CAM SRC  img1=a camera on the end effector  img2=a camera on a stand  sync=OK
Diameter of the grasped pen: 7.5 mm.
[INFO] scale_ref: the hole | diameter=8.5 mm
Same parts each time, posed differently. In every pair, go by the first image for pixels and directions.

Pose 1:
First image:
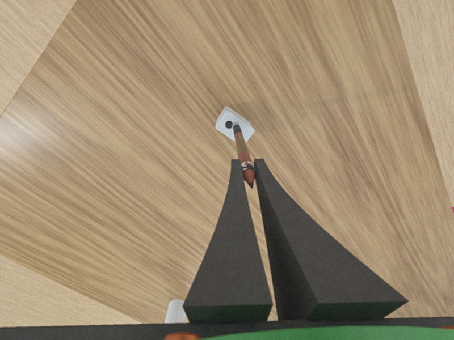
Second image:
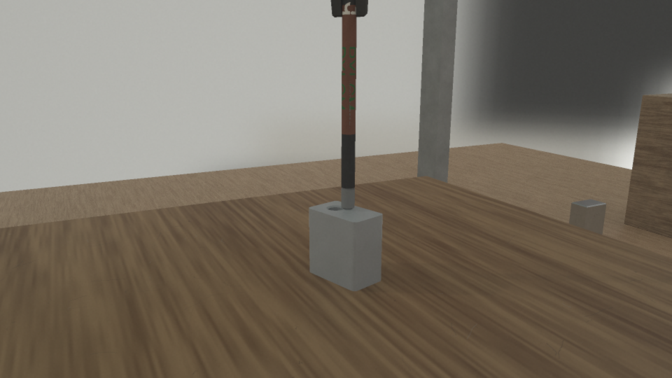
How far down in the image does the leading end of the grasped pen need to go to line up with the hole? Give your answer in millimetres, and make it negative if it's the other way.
-0.7
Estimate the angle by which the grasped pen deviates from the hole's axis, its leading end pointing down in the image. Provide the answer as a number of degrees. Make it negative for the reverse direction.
0
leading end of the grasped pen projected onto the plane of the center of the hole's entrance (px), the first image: (235, 125)
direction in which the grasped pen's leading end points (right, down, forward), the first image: [-0.01, -0.45, 0.89]

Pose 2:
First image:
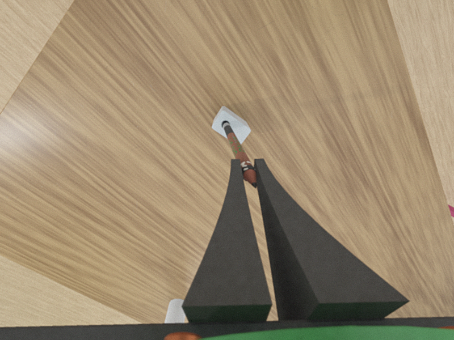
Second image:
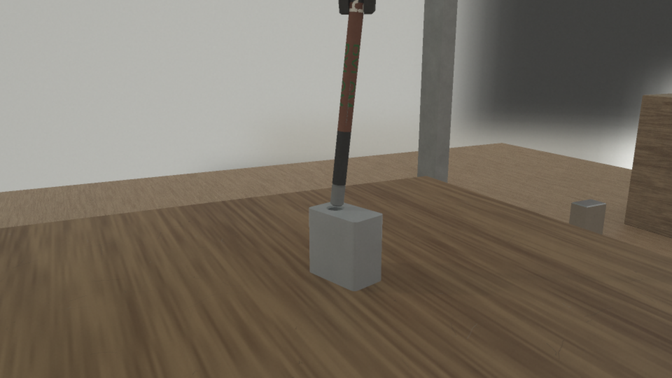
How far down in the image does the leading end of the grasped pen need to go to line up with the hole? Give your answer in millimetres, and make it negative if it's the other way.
-1.1
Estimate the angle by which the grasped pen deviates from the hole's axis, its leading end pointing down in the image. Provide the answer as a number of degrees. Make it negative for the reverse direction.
0
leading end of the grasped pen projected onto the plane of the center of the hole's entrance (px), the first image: (226, 125)
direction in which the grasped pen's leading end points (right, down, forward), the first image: [-0.11, -0.44, 0.89]
